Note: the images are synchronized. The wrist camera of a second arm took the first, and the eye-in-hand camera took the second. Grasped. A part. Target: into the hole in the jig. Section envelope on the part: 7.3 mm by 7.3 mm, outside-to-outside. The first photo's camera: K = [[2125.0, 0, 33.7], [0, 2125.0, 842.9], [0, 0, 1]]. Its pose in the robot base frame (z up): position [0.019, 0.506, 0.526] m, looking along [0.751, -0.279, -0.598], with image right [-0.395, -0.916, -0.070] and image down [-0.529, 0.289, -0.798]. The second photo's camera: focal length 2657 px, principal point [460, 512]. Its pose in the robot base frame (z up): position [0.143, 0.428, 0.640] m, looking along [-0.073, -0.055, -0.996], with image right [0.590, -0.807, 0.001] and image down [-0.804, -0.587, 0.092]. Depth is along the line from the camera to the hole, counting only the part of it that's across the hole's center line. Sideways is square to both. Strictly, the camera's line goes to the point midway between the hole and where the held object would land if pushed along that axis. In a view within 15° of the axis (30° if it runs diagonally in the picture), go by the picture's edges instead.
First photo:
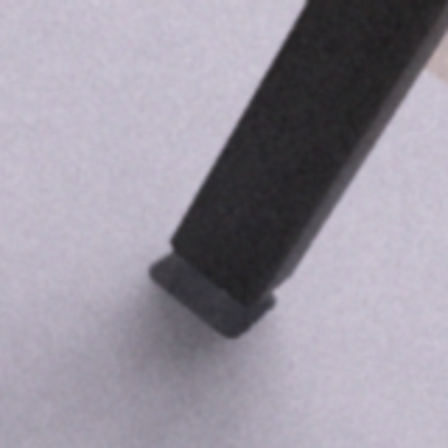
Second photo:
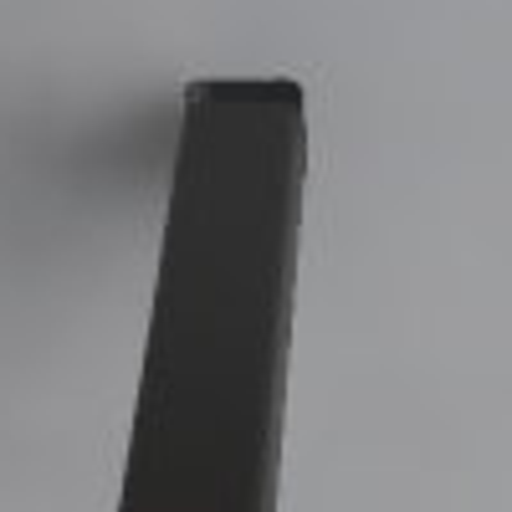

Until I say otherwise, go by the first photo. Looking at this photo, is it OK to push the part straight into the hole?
Yes. It's lined up and straight, so push it straight in.
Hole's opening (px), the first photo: [213, 286]
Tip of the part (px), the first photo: [230, 260]
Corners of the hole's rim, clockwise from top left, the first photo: [144, 272], [195, 232], [280, 299], [232, 342]
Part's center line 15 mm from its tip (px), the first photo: [342, 75]
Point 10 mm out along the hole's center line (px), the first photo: [284, 169]
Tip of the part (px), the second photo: [244, 151]
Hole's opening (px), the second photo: [244, 133]
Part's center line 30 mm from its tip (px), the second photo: [210, 422]
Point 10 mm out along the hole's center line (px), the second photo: [234, 213]
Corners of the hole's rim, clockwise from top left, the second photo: [182, 81], [301, 80], [306, 184], [190, 185]
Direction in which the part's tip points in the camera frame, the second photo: [-0.01, -0.60, 0.80]
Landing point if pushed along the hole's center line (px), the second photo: [246, 134]
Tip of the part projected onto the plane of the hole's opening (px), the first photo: [214, 286]
